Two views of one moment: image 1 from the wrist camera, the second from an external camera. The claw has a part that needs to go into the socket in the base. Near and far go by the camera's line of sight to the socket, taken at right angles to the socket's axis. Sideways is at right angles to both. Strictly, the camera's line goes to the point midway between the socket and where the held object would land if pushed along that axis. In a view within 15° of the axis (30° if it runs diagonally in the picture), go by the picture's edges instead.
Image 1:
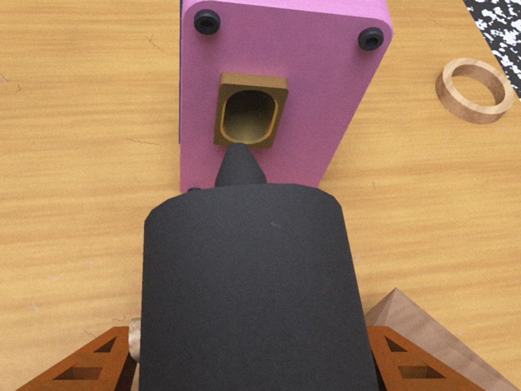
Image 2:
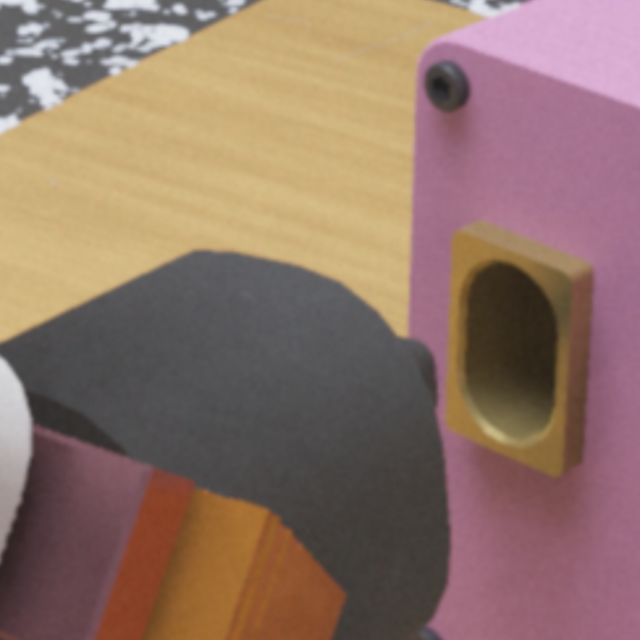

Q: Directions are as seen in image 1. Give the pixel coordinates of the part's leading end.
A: (237, 152)
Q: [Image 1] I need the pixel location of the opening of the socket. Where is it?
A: (248, 119)
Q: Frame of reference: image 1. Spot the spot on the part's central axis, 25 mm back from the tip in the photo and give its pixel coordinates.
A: (245, 243)
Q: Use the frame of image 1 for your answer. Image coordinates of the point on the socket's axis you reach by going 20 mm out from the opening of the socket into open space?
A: (250, 182)
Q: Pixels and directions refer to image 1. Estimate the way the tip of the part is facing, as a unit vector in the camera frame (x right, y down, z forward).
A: [-0.09, -0.86, 0.50]
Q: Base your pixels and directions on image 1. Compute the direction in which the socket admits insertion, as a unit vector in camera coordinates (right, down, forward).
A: [-0.04, -0.87, 0.50]
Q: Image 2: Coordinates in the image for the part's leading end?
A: (418, 376)
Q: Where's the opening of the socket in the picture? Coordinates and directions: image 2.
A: (506, 353)
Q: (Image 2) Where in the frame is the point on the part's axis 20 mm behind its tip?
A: (300, 442)
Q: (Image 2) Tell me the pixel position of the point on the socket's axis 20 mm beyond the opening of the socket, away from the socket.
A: (386, 415)
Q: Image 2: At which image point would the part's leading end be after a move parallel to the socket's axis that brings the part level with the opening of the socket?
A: (486, 342)
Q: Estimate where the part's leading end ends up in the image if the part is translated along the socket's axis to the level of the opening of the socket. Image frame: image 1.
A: (237, 117)
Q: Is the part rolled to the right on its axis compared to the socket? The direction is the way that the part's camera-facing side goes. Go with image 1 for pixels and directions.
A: No
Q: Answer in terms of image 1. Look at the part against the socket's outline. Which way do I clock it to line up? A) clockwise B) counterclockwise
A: A
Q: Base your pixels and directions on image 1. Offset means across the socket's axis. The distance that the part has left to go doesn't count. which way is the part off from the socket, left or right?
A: left
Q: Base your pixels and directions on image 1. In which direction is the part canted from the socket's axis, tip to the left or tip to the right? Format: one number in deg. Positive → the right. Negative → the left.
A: -3.4
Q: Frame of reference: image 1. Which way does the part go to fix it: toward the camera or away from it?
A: Away from the camera, 1 mm.
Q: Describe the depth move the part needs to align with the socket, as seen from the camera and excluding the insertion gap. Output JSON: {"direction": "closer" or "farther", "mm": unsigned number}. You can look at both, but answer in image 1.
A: {"direction": "farther", "mm": 1}
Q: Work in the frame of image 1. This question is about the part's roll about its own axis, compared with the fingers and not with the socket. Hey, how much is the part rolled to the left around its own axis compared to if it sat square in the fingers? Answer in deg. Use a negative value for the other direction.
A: 0.0
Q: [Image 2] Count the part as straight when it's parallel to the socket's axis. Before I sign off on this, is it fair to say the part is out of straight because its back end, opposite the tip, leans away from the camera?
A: No
